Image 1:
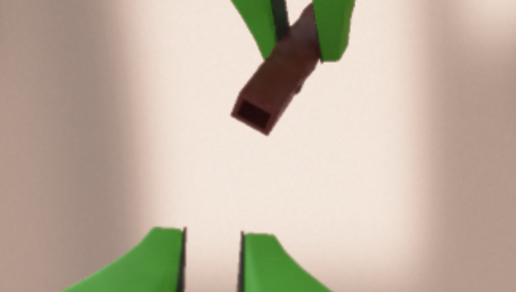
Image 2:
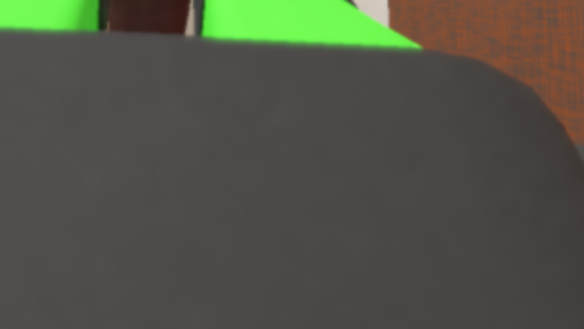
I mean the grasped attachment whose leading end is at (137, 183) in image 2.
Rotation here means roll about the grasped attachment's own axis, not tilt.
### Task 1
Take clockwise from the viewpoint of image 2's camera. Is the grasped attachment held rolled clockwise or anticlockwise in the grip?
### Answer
anticlockwise
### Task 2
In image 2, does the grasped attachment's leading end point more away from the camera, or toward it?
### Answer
away
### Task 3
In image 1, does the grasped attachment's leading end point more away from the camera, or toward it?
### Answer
toward
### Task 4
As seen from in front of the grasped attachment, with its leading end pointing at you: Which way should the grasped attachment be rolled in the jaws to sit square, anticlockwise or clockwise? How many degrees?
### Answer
anticlockwise, 31.9°
